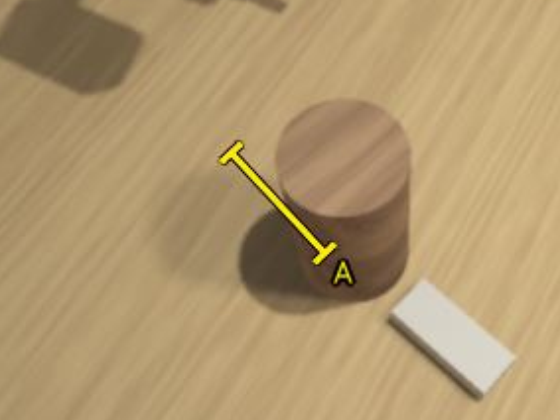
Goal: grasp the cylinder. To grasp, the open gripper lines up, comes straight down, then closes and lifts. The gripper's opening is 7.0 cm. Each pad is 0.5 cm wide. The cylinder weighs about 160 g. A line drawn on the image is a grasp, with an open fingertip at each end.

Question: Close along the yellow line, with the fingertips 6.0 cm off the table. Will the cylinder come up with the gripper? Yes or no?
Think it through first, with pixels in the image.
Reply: Open fingertips: (231, 152) and (324, 253)
Way in: a finger hits the cylinder at (332, 216).
Answer: No
